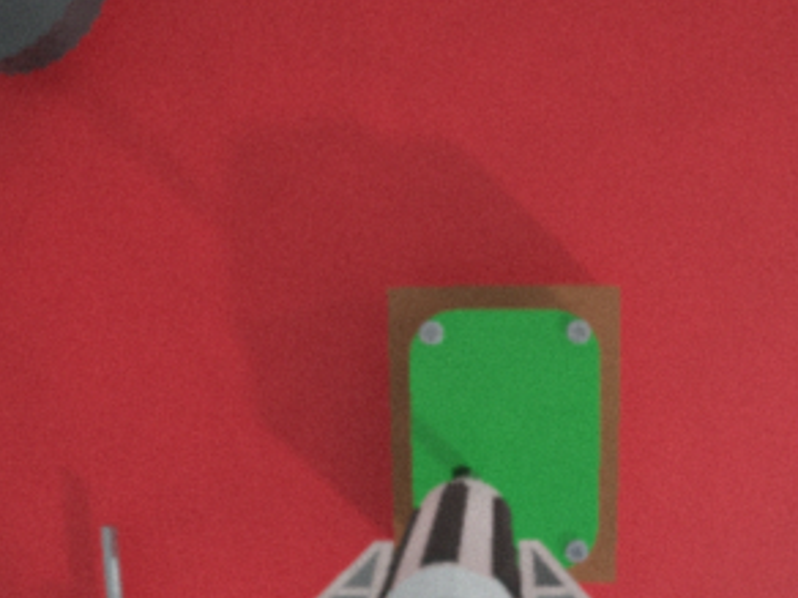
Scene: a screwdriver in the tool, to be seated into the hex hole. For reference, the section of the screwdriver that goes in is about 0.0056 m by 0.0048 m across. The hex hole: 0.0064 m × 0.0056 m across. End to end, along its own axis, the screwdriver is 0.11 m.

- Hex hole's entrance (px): x=462, y=476
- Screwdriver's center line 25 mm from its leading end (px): x=467, y=502
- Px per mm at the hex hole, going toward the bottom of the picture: 3.9

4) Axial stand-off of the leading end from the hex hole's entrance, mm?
Can't tell exactly when looking along the axis: roughly 0 to 21 mm. A side view would help.
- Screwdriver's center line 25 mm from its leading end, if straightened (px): x=468, y=502
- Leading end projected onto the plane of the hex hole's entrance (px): x=471, y=478

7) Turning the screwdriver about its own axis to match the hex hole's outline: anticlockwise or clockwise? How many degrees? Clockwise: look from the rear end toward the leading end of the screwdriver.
Hard to tell from this view: probably between 11° clockwise and 19° anticlockwise. A closer look or another angle would help.

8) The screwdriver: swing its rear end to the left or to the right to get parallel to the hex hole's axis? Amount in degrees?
0°

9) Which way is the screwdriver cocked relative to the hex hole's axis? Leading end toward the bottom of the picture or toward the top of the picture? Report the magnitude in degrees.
0°

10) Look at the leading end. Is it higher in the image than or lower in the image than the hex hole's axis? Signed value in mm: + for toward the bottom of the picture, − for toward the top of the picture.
+0.7
